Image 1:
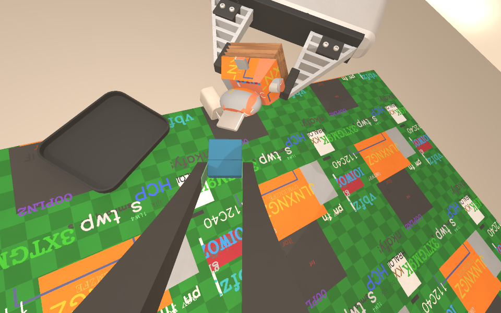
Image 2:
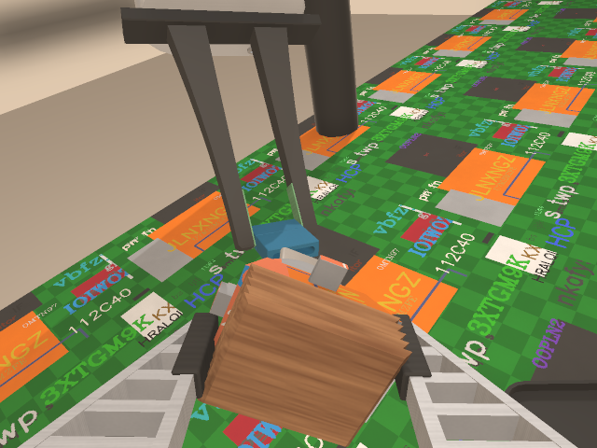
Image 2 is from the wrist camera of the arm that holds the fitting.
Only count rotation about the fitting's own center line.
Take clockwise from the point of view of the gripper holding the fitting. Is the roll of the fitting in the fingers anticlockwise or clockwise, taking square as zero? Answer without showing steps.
Clockwise
